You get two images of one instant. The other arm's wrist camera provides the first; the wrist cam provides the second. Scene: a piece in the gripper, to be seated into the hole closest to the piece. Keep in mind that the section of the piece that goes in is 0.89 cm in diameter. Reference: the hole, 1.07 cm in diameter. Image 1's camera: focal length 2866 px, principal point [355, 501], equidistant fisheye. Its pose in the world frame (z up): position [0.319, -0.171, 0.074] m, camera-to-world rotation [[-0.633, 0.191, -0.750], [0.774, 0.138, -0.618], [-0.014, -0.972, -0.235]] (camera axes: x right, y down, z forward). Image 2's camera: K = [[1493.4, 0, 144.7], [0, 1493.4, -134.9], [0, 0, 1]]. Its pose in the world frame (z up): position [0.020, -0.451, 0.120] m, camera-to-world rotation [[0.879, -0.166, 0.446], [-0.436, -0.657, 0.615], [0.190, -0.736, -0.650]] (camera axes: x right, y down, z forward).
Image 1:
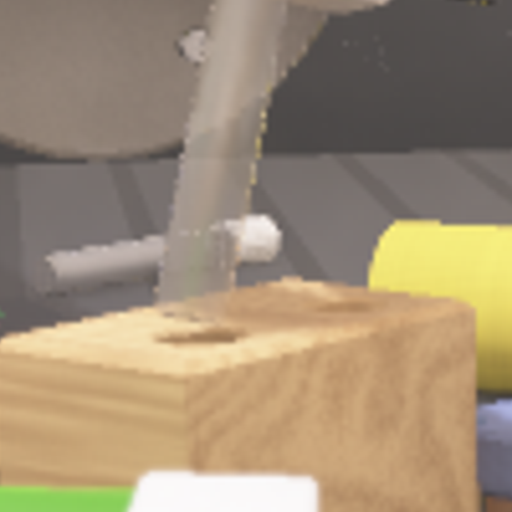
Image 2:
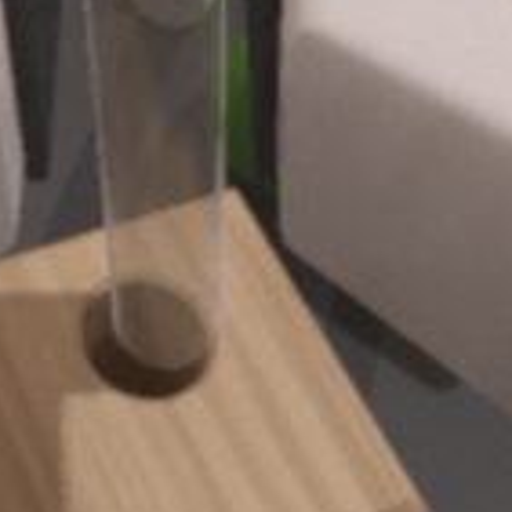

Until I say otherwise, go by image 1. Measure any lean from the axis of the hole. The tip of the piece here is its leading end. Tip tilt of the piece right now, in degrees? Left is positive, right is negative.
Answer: +12°
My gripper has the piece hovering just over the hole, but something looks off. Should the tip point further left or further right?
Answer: Further right.
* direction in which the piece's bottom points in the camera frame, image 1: [-0.19, 0.97, 0.14]
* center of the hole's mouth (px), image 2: [146, 335]
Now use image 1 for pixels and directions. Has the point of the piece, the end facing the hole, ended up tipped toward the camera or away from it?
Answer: Toward the camera
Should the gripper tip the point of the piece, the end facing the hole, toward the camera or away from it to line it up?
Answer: Away from it
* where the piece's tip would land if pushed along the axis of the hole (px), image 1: [189, 337]
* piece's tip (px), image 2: [168, 323]
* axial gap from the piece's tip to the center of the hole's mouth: 2.3 mm
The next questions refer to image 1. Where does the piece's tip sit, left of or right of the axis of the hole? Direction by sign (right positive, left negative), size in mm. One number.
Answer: -1.3
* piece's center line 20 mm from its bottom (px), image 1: [220, 155]
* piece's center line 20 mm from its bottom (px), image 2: [162, 170]
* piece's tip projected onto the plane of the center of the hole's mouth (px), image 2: [163, 338]
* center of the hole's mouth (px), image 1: [200, 336]
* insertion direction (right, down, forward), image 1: [0.01, 0.97, 0.23]
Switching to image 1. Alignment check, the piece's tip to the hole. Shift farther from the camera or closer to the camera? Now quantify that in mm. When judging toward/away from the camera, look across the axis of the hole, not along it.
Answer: 0.4 mm farther
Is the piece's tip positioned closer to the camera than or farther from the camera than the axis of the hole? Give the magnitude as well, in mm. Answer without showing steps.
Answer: 0.4 mm closer
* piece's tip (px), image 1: [189, 318]
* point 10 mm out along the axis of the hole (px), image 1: [198, 254]
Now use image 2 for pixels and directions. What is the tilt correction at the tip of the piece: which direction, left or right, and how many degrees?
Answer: Left, 12°
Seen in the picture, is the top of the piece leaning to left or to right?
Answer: left
